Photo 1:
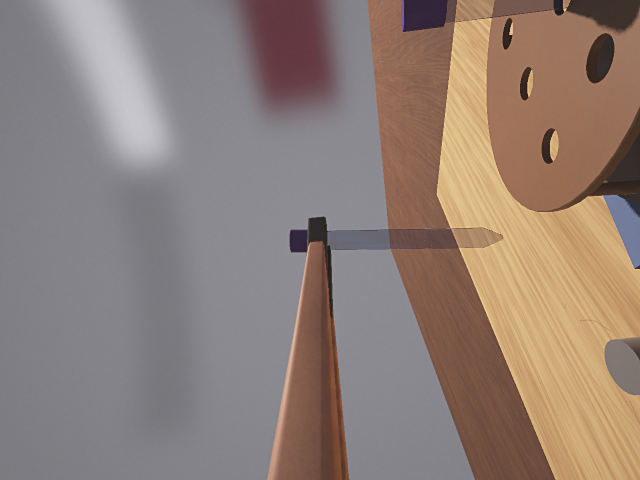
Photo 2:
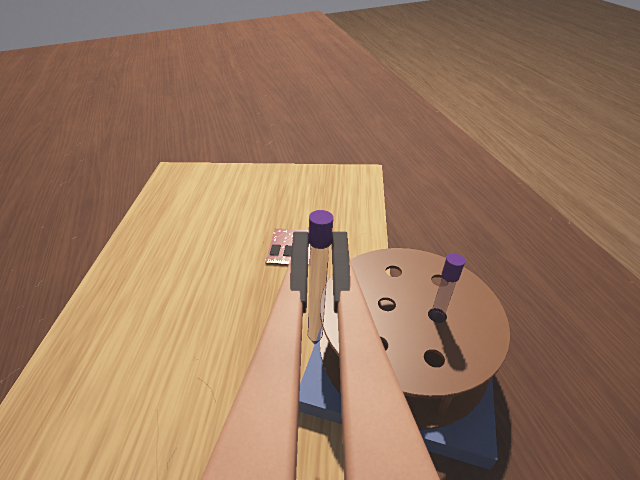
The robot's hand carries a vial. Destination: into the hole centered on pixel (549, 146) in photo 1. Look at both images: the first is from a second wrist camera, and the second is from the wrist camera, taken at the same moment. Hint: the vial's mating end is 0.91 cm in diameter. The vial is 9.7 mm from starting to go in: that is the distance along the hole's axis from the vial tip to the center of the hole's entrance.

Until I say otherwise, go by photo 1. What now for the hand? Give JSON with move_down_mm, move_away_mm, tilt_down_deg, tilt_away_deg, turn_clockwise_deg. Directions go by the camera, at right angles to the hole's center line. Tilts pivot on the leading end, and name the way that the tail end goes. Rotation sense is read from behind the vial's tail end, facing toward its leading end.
{"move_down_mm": -35.4, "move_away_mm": -20.9, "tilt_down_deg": 2, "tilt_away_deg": 1, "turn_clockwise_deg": 0}
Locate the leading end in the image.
[502, 237]
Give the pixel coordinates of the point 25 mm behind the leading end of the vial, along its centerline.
[444, 238]
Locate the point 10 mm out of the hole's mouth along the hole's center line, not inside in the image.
[521, 148]
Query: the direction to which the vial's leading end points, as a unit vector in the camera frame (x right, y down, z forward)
[0.99, -0.02, -0.11]
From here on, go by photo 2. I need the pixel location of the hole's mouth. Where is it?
[378, 344]
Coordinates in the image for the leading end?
[314, 342]
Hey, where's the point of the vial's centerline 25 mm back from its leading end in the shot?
[316, 316]
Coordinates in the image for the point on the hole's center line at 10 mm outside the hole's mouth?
[380, 335]
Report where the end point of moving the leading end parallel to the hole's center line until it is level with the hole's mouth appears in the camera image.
[314, 351]
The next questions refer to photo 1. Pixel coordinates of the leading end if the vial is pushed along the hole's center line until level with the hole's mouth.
[525, 236]
